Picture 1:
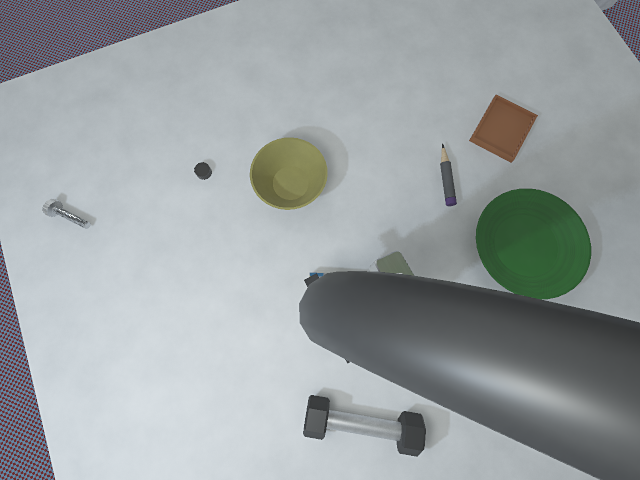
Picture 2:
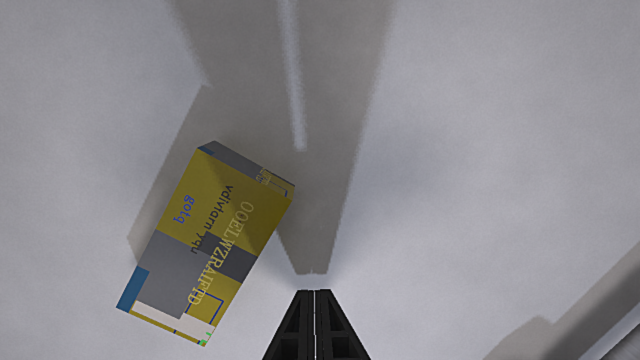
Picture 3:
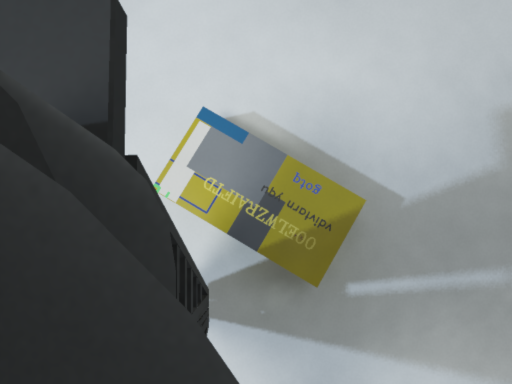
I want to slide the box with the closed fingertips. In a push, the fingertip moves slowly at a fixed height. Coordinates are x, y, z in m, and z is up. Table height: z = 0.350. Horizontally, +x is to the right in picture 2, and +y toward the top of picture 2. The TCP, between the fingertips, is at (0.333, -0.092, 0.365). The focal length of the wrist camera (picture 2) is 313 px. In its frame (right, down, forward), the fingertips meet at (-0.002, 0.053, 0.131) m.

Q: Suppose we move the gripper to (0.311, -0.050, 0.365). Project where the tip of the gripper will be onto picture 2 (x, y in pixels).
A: (255, 210)

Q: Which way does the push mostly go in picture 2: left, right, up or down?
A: up

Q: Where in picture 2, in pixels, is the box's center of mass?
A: (209, 243)

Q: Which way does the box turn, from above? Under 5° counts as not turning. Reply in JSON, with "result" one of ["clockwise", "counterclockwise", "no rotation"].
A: {"result": "counterclockwise"}
